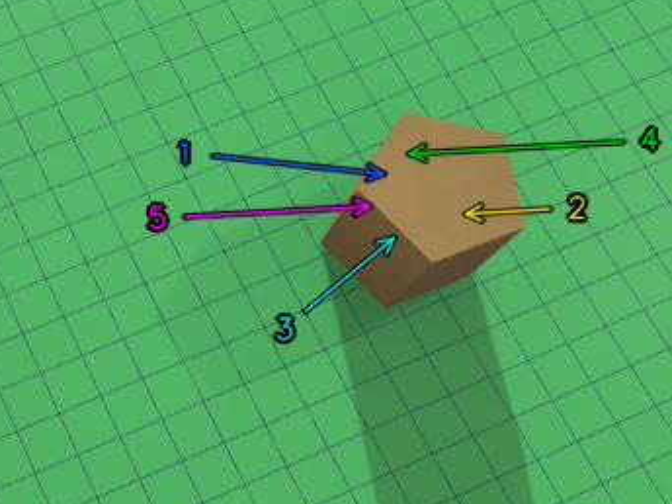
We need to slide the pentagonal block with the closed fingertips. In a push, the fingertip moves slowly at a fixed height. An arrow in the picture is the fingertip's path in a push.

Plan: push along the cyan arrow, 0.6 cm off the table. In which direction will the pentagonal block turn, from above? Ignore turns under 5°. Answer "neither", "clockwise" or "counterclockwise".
neither
